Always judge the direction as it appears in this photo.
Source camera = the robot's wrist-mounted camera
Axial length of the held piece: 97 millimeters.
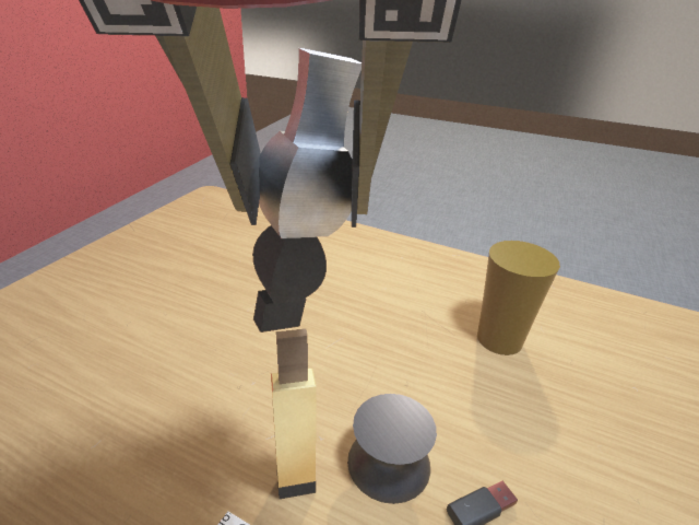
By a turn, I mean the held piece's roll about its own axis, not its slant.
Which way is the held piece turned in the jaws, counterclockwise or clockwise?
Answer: counterclockwise
